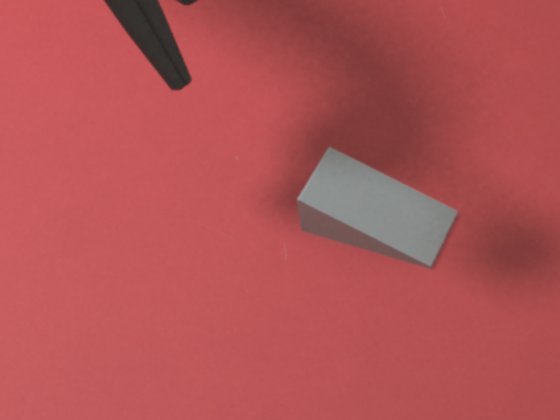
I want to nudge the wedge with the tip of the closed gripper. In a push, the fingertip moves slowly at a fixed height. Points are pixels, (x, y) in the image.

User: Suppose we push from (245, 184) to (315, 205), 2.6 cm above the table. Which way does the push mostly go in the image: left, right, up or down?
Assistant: right

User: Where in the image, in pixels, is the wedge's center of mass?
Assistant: (360, 206)

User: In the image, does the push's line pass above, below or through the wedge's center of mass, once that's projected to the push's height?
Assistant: Below it

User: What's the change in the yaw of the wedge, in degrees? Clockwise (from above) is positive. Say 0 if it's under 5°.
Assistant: -8
